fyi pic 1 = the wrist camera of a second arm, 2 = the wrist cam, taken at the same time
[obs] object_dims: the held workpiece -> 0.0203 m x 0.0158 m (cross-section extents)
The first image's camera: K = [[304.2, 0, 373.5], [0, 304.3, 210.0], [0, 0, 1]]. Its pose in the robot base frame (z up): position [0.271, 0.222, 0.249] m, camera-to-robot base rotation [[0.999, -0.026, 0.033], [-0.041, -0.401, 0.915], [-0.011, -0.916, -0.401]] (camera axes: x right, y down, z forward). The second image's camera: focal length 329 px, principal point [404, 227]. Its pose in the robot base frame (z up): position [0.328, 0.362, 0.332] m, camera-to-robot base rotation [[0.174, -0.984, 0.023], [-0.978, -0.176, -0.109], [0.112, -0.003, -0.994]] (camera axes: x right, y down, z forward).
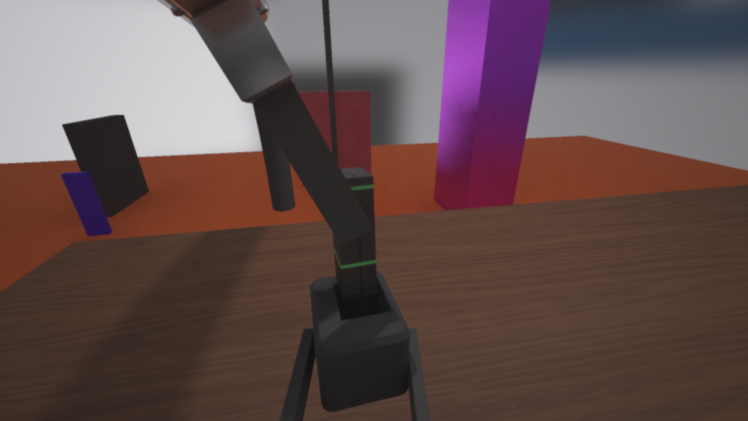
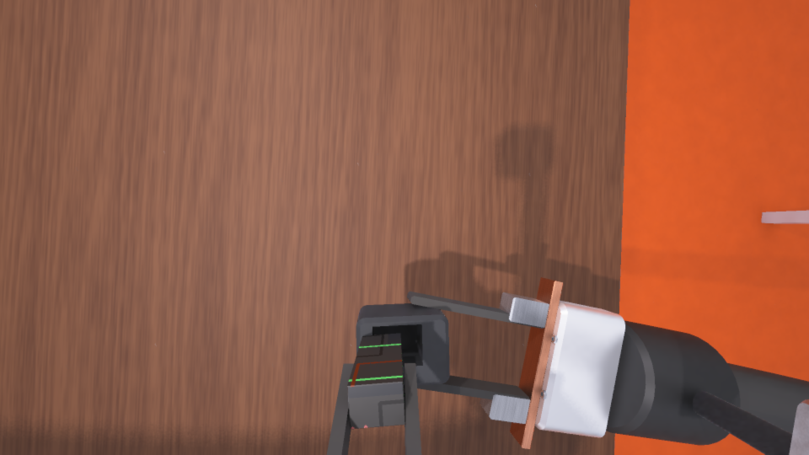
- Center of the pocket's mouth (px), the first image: [360, 296]
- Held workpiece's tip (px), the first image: [355, 285]
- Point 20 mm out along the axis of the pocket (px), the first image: [359, 259]
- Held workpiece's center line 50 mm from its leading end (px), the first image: [349, 185]
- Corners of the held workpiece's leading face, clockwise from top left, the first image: [336, 277], [366, 272], [377, 294], [343, 300]
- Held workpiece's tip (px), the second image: [382, 349]
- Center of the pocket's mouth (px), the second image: [397, 346]
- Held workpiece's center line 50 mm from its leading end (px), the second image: [377, 397]
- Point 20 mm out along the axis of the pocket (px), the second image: [400, 361]
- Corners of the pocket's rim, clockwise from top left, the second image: [372, 326], [421, 324], [422, 365], [373, 368]
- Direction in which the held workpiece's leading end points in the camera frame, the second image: [-0.03, 0.00, 1.00]
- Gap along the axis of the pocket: 0.7 mm
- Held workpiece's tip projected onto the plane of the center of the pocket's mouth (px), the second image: [382, 348]
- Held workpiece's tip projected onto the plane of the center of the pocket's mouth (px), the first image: [355, 286]

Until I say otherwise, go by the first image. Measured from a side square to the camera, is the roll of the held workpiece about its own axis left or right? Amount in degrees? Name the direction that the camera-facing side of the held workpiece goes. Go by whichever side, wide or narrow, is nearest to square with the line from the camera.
Right, 11°

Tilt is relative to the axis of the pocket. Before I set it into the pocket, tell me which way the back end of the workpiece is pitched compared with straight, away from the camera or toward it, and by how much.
Away from the camera by 3°

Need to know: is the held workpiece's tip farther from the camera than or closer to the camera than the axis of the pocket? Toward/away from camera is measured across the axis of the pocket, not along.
Farther

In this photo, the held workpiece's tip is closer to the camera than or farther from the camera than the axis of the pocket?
Farther

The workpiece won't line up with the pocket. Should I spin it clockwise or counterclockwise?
Spin it 3° clockwise.

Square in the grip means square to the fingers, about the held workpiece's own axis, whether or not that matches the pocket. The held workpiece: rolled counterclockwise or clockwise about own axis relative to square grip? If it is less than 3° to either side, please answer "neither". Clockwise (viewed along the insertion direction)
Counterclockwise

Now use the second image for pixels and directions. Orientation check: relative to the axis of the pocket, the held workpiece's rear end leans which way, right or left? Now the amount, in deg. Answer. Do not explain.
Left, 3°
